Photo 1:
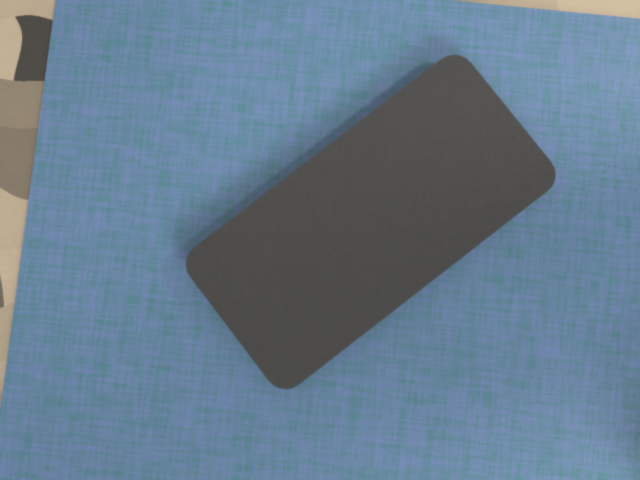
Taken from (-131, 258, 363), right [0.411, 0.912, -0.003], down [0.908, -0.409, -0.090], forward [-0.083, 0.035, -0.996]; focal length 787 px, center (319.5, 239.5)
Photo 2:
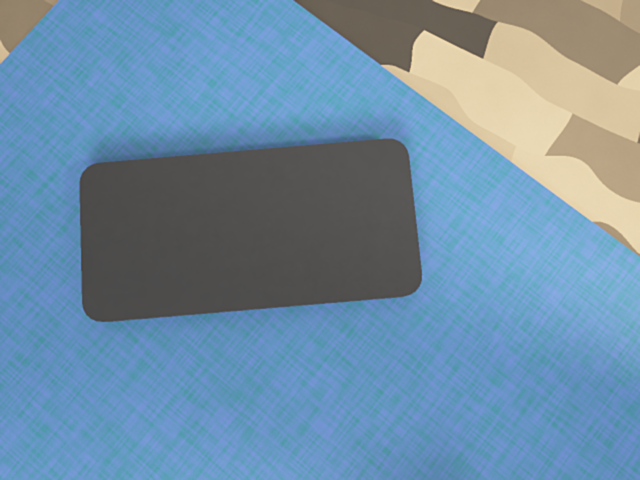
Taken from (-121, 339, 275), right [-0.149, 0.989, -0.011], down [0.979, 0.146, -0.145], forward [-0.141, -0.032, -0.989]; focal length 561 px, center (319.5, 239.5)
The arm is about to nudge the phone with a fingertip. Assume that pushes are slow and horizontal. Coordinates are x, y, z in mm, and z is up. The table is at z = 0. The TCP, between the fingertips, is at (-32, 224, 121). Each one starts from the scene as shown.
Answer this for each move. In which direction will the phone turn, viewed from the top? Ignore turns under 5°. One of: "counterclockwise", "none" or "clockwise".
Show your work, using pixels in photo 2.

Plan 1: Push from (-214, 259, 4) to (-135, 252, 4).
Center of mass: (249, 229)
Path: (195, 114) to (151, 267)
Looking along the push, its line passes 42 mm right of the center of mass.
Pushing on the right turns it counterclockwise.
Answer: counterclockwise

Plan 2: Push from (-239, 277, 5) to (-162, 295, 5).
Center of mass: (249, 229)
Path: (239, 71) to (249, 224)
The line of the push goes through the center of mass.
That leaves almost no lever to turn it.
Answer: none
